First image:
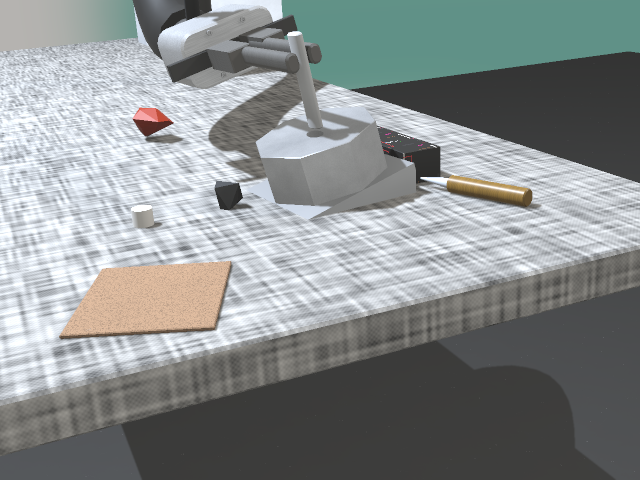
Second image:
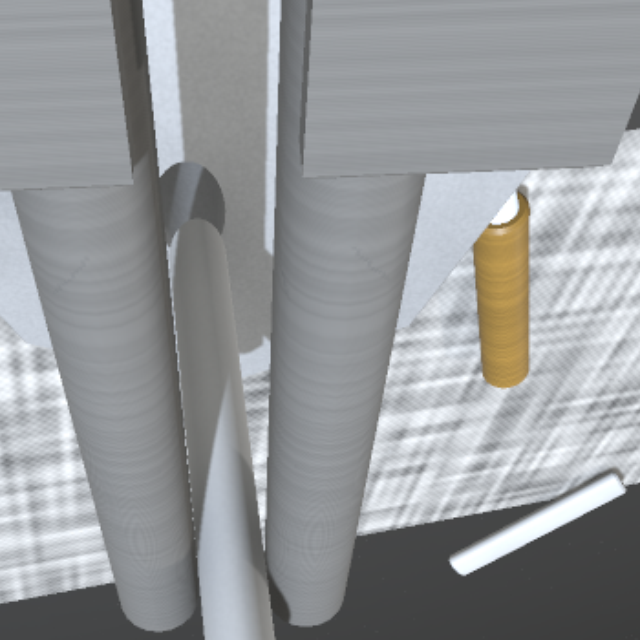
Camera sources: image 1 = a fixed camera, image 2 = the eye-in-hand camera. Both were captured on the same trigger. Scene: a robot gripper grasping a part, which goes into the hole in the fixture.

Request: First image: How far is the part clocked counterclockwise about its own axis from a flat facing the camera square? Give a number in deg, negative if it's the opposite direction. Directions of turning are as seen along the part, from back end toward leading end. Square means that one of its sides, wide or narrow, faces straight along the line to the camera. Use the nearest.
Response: +27
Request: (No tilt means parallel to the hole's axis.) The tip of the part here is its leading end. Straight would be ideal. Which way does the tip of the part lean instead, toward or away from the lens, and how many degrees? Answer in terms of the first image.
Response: Toward the lens, 2°
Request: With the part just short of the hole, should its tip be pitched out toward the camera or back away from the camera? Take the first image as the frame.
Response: Back away from the camera
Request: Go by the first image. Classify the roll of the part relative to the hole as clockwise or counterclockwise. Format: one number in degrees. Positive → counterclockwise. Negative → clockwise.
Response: -1
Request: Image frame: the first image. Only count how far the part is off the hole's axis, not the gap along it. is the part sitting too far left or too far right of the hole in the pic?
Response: too far right
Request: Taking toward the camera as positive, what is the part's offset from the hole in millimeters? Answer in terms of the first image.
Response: 2 mm
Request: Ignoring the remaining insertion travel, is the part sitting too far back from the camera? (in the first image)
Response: No.
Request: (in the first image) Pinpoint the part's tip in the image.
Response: [315, 127]
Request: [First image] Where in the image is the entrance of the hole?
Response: [314, 134]
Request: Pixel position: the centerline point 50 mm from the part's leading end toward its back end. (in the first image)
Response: [301, 65]
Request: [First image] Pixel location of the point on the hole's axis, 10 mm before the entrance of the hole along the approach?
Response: [311, 122]
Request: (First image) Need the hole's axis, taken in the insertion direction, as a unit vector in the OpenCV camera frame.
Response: [0.26, 0.86, 0.44]
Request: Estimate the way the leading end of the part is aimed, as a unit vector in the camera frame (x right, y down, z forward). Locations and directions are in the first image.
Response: [0.22, 0.89, 0.40]
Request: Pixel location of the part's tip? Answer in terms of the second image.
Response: [197, 256]
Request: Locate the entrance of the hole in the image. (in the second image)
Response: [189, 211]
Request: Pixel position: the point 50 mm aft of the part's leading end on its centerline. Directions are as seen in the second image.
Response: [226, 521]
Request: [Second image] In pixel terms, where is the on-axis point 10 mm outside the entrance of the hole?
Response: [190, 258]
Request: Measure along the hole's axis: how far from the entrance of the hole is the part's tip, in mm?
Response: 6 mm
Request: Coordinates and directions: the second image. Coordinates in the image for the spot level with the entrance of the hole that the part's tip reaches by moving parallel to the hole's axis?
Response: [196, 227]
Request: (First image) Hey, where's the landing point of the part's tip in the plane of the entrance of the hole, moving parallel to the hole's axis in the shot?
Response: [318, 134]
